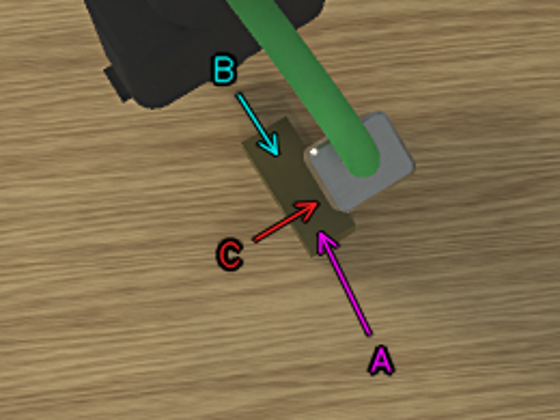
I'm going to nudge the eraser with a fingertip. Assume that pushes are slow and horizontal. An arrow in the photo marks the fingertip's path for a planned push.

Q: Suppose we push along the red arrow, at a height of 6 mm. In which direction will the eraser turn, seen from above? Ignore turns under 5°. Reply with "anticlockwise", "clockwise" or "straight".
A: anticlockwise
